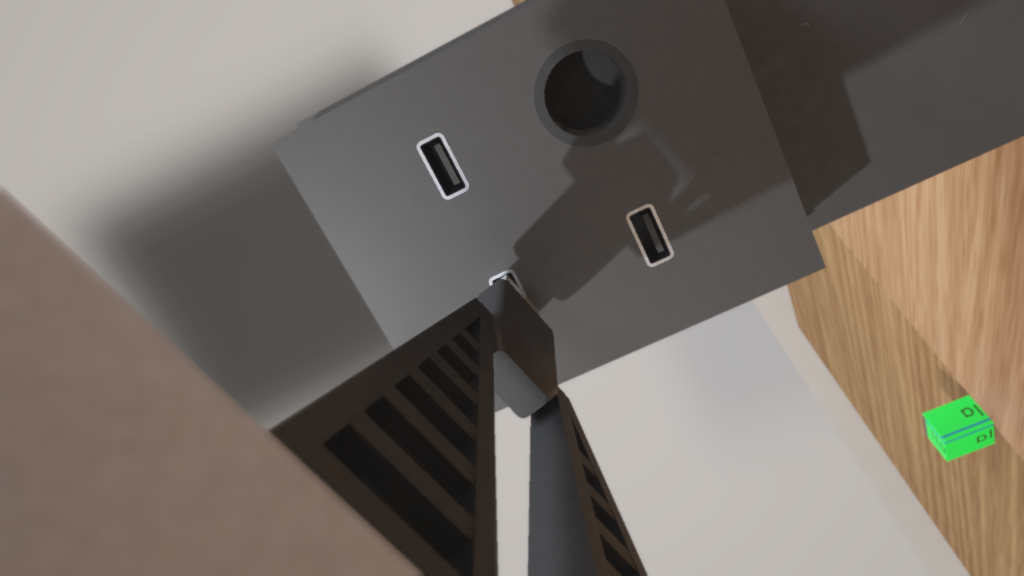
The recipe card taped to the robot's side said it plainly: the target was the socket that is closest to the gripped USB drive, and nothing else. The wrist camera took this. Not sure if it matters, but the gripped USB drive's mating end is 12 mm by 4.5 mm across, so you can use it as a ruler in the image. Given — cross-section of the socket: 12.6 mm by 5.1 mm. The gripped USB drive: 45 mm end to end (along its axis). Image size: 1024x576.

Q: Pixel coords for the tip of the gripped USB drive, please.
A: (516, 298)
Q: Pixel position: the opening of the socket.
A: (513, 299)
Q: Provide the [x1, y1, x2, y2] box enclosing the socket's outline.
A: [491, 271, 534, 326]
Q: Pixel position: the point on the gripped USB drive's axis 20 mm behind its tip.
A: (514, 330)
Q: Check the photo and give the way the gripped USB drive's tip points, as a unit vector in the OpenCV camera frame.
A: [0.02, -0.32, 0.95]
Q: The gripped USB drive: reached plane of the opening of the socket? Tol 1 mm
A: yes
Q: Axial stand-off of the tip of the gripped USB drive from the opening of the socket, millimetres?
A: 0.2 mm
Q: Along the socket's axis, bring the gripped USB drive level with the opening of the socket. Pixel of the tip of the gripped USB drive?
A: (516, 298)
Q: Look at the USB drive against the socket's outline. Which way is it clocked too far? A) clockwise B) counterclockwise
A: B
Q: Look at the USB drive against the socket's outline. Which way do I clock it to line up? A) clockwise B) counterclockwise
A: A
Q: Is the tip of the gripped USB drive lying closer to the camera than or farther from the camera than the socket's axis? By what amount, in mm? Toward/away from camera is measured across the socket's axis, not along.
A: 0.3 mm closer
